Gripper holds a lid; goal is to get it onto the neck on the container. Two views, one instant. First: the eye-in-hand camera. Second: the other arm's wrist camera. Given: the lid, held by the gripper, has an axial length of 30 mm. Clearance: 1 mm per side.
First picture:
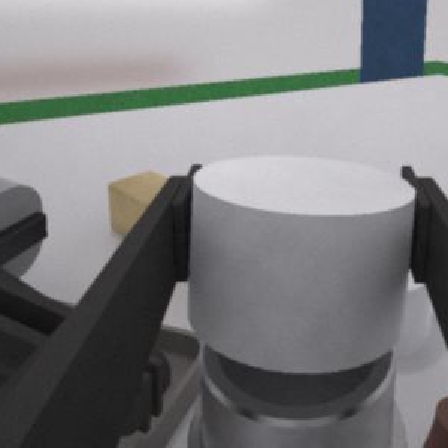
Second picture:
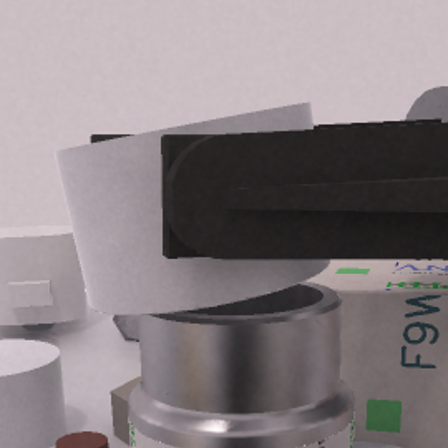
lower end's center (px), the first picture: x=296, y=307
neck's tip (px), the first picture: x=297, y=341
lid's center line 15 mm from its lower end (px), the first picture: x=300, y=243
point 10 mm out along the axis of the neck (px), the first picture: x=298, y=300
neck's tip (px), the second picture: x=238, y=295
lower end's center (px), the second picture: x=209, y=281
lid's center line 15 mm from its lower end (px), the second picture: x=195, y=205
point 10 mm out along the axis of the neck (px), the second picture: x=238, y=246
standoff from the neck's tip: 3.7 mm
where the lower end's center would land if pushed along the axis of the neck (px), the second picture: x=209, y=299
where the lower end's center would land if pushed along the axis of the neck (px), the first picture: x=295, y=321

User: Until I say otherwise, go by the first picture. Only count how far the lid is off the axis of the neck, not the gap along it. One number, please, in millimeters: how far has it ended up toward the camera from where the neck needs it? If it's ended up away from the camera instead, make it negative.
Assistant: -6.6 mm

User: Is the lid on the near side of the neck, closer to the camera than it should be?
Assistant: No

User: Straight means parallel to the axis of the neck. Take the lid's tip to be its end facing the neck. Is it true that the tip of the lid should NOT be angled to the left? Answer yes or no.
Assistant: yes

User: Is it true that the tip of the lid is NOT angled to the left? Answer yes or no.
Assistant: no

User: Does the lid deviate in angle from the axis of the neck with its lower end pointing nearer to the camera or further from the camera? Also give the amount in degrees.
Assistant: nearer, 8 degrees

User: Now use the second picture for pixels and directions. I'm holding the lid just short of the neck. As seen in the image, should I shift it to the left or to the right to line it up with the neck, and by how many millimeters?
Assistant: To the right, 6.0 mm

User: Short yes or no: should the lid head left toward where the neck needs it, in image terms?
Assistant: No
